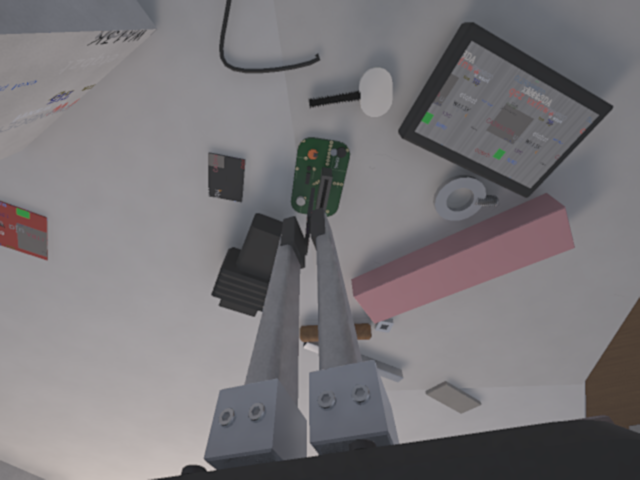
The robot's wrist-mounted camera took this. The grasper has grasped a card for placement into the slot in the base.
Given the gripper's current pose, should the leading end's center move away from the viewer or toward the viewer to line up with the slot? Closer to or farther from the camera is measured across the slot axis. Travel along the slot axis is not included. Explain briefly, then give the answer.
Leading end at [311, 206], slot at [323, 196]
Gap along the axis ≈ 18.7 mm
Pushed straight in, it lands at [312, 191]
Its miss has a component of 4.8 px toward the viewer
Scale that way ≈ 1.41 px/mm
Offset = 4.8 / 1.41 = 3.4 mm
=> Away
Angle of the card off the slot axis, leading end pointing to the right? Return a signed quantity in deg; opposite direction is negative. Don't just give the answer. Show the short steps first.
Leading end at [311, 206]
30 mm back along its center line: [307, 234]
If it were straight, that would be at [309, 234]
The difference has a component of 2.5 px to the left
At about 1.98 px/mm, that's 2.5 / 1.98 = 1.3 mm
Its back end leans asin(1.3 / 30) = 2° that way, so its leading end points to the right
=> 2
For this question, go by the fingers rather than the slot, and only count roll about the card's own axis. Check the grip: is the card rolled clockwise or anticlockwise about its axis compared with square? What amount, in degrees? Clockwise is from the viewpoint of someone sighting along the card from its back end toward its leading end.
23° clockwise
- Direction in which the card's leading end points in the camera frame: [0.08, -0.55, 0.83]
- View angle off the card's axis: 29°
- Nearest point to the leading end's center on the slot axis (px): [323, 211]
